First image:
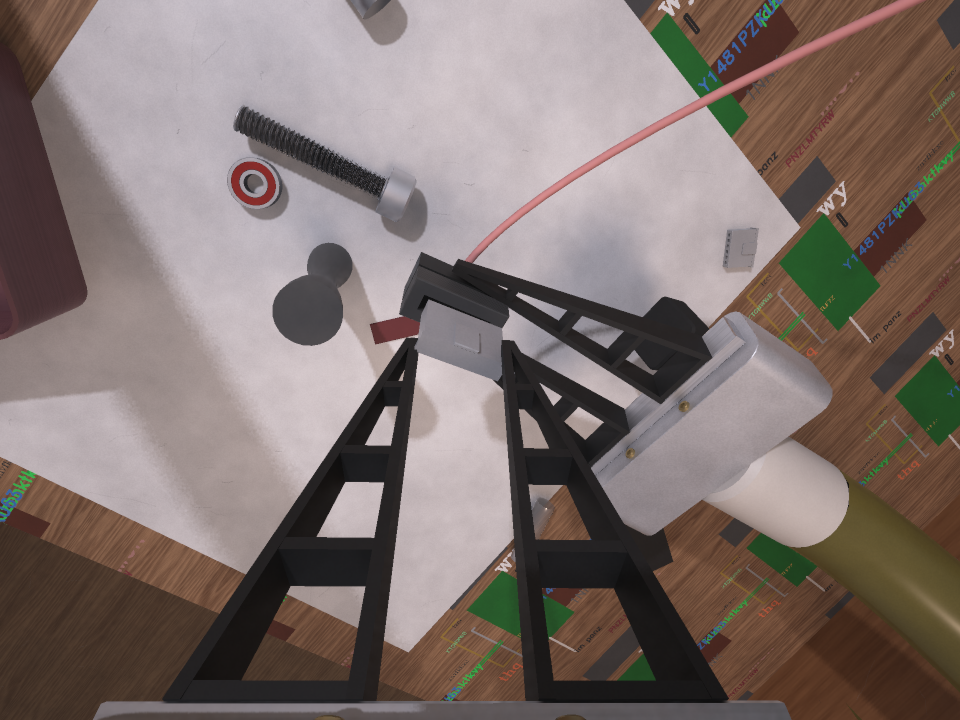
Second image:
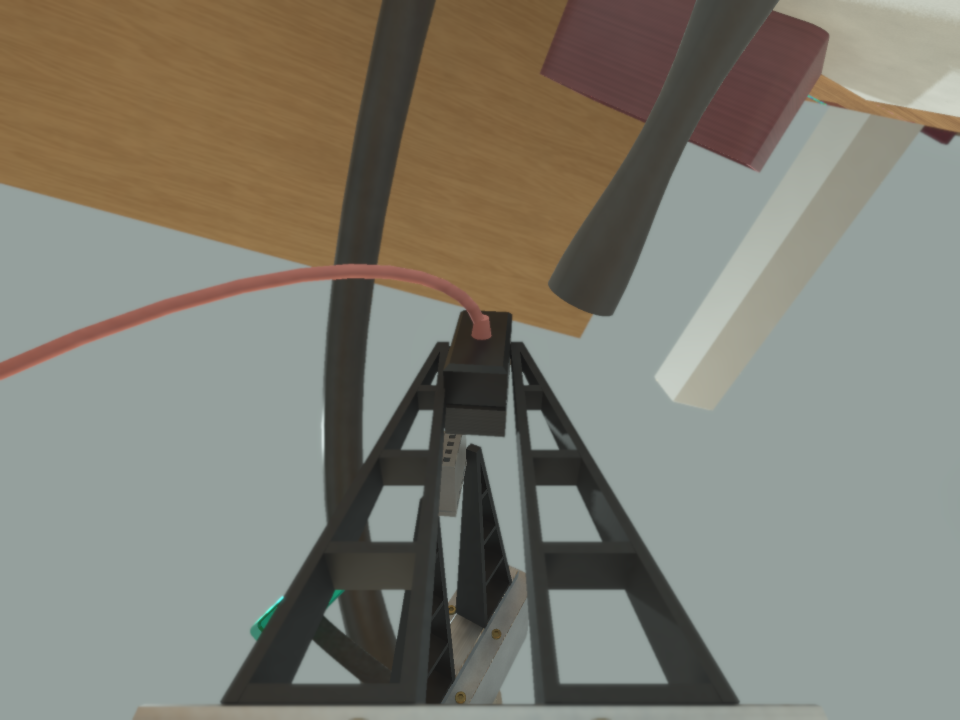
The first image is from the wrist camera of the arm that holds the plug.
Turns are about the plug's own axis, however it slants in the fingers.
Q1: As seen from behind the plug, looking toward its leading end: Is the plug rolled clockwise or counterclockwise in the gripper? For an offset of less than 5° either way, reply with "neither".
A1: Clockwise
